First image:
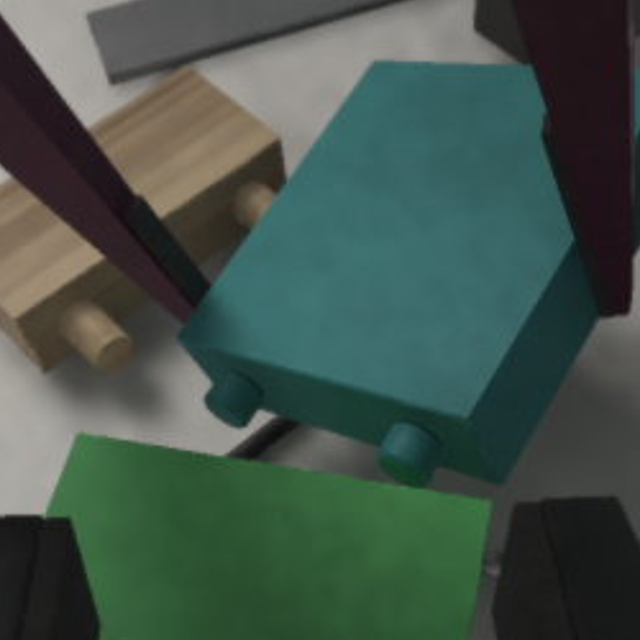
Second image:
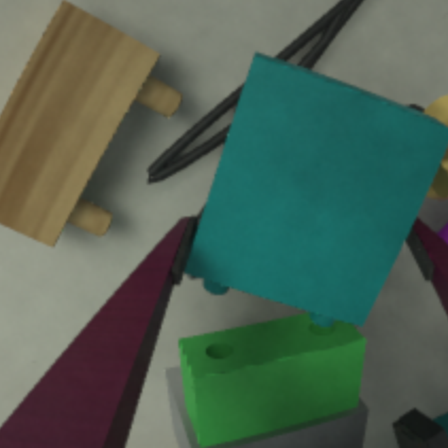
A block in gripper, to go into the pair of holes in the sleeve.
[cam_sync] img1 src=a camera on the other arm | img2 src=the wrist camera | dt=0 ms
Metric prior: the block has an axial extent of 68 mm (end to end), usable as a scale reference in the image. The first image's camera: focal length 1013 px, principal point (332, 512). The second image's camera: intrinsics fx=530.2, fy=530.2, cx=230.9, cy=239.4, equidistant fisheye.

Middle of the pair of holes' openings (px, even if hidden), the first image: (286, 502)
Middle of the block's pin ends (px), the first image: (305, 442)
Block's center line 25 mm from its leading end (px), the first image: (392, 308)
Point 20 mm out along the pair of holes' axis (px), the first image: (320, 382)
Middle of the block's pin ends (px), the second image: (268, 305)
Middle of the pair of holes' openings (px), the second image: (272, 339)
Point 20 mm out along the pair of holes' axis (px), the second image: (272, 282)
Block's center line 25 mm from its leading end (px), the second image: (297, 232)
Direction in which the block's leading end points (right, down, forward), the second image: [-0.30, 0.86, 0.41]
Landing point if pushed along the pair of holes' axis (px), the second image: (268, 335)
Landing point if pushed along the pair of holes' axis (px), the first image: (286, 510)

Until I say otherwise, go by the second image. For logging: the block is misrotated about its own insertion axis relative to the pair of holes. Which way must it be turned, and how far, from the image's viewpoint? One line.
counterclockwise 20 degrees

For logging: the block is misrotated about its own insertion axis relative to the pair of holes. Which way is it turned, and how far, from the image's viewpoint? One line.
clockwise 20 degrees

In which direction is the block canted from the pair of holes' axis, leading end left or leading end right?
Left

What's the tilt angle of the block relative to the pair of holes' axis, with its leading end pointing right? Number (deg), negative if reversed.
-20

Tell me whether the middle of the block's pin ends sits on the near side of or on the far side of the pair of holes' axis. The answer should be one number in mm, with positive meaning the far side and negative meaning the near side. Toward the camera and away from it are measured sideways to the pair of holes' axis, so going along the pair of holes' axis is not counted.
2

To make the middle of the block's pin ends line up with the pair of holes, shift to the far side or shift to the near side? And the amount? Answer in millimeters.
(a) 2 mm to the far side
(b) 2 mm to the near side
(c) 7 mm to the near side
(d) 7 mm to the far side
b
